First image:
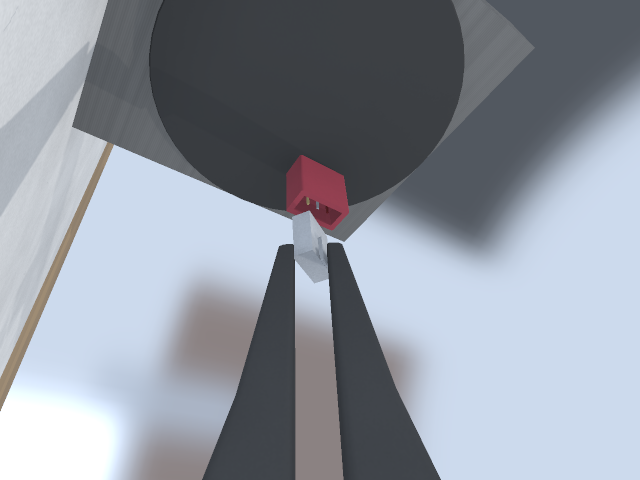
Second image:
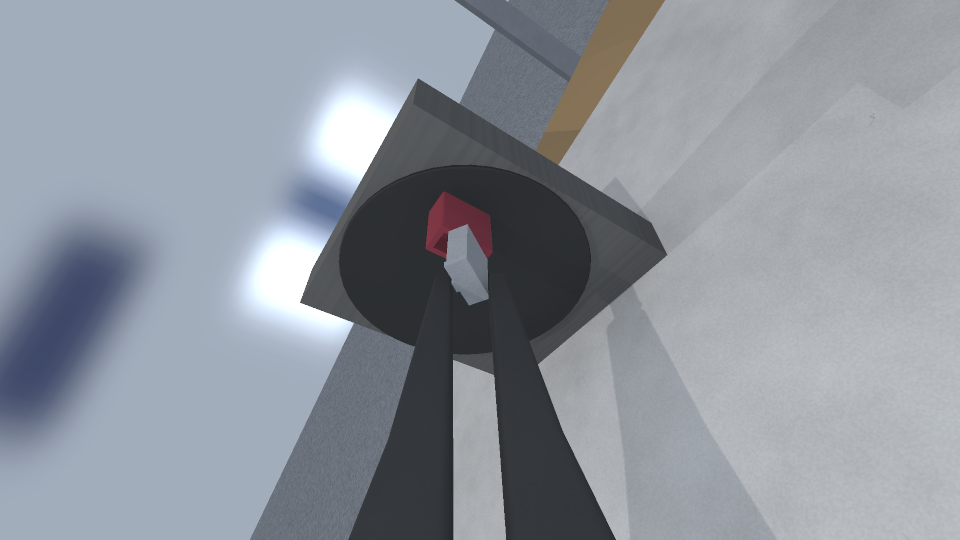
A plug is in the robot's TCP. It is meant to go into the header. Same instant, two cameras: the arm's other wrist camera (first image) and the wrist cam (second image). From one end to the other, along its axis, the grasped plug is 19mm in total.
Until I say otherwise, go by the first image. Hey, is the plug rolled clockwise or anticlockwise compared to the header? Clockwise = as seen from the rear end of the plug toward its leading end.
clockwise
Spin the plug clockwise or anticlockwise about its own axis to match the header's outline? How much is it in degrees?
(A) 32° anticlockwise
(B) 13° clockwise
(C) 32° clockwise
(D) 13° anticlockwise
A
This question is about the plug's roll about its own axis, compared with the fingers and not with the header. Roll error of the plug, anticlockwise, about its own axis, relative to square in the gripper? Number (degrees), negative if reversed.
24
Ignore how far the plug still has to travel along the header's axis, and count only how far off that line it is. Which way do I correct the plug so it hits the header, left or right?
right
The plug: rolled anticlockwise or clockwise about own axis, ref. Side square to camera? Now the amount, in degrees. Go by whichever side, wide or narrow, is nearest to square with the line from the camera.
anticlockwise, 22°
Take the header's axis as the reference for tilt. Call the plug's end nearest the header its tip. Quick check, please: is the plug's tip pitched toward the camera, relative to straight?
Yes
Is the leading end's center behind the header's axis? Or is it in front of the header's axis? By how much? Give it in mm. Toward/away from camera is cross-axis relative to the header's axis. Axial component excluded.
behind, 4 mm
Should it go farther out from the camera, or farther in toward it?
Farther in toward the camera, 4 mm.
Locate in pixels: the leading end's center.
(310, 226)
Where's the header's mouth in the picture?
(318, 211)
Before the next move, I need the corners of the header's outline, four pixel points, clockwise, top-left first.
(304, 195), (342, 213), (330, 225), (293, 209)
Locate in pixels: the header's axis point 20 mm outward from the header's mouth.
(321, 252)
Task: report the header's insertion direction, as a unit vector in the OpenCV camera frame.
[-0.06, -0.72, 0.69]
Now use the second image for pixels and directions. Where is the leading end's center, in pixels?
(468, 245)
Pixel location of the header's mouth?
(459, 250)
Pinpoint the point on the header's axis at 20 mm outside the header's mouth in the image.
(458, 291)
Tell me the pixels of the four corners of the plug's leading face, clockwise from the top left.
(448, 230), (467, 223), (487, 258), (469, 265)
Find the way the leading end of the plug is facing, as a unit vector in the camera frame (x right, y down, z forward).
[-0.01, -0.64, 0.77]
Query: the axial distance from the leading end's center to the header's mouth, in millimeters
3 mm
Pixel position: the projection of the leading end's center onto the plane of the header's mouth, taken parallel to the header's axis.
(468, 239)
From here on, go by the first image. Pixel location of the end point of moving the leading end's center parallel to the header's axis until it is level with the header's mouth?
(309, 220)
